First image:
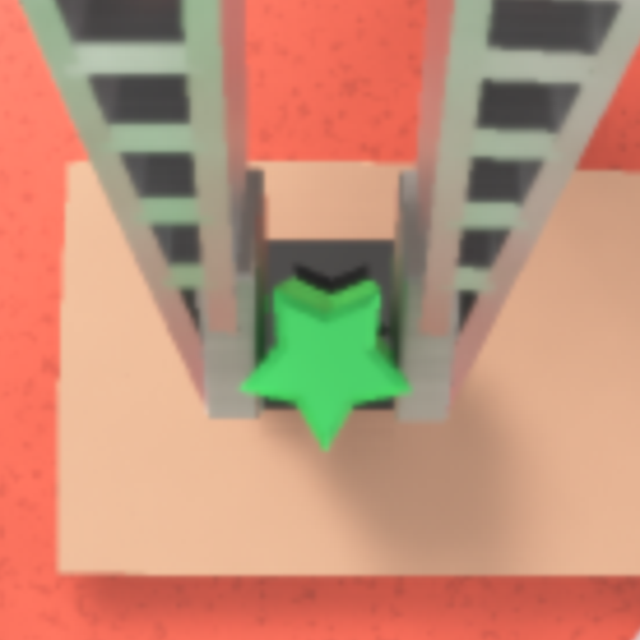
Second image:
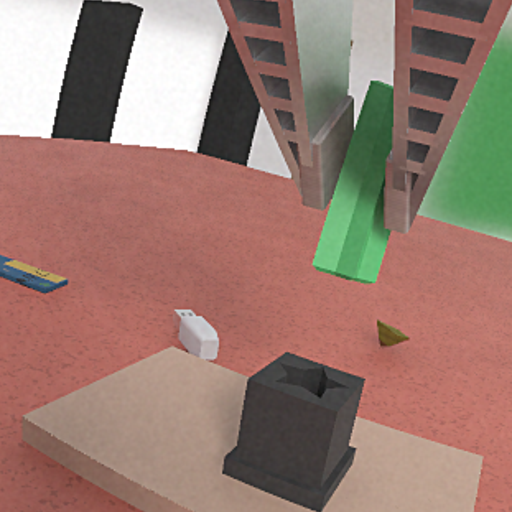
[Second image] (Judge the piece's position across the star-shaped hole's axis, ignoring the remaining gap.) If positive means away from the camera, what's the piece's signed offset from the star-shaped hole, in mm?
+5.9 mm
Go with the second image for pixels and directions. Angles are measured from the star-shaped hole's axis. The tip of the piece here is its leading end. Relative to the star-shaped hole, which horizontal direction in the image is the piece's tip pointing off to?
Left
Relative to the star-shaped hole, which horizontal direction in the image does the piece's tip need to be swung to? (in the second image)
Right
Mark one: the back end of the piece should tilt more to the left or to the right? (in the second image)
left
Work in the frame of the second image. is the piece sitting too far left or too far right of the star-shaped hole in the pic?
too far right
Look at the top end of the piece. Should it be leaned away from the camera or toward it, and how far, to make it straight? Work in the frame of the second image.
Toward the camera, 10 degrees
